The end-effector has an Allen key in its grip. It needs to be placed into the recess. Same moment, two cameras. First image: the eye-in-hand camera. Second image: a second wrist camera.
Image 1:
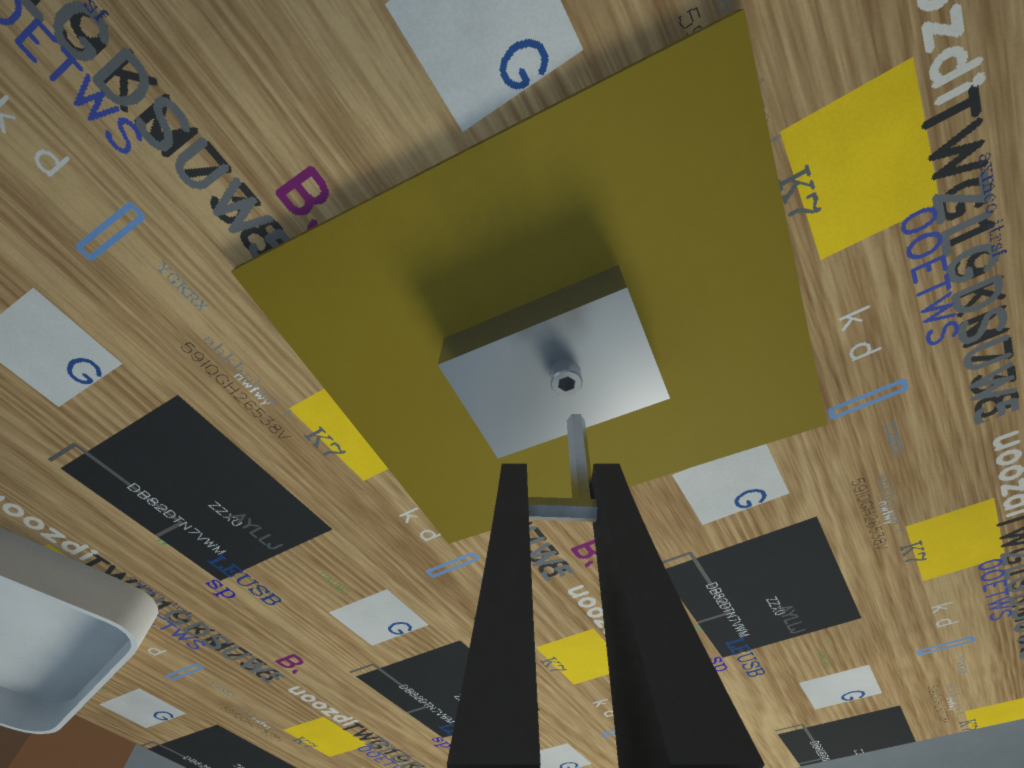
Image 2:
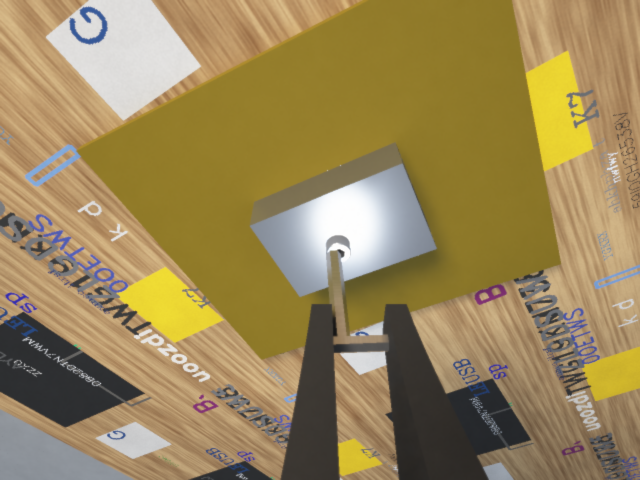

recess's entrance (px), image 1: [566, 384]
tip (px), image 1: [575, 420]
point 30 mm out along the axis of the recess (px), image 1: [575, 456]
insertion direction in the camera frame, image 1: [0.01, -0.56, 0.83]
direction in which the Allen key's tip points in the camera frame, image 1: [0.05, -0.50, 0.87]
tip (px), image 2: [333, 254]
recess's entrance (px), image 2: [338, 254]
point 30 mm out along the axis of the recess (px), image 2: [343, 318]
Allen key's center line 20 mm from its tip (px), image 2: [337, 301]
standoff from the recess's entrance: 7.9 mm
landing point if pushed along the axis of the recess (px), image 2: [332, 239]
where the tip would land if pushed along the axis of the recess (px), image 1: [573, 403]

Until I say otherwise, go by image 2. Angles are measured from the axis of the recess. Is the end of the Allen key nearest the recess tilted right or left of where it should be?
left

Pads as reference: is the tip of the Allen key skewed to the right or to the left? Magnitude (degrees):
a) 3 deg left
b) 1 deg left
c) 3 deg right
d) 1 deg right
a

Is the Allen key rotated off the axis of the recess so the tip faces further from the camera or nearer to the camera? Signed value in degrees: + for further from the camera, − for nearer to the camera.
-4

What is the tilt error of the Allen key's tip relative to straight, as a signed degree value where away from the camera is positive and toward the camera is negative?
-4°

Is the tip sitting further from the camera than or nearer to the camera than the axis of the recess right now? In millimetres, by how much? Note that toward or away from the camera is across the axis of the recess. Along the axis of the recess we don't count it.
6.6 mm nearer

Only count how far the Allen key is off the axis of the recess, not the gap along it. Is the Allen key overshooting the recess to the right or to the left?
left

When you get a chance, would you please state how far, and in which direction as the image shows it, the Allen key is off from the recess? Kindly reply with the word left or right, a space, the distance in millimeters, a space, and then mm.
left 1.8 mm
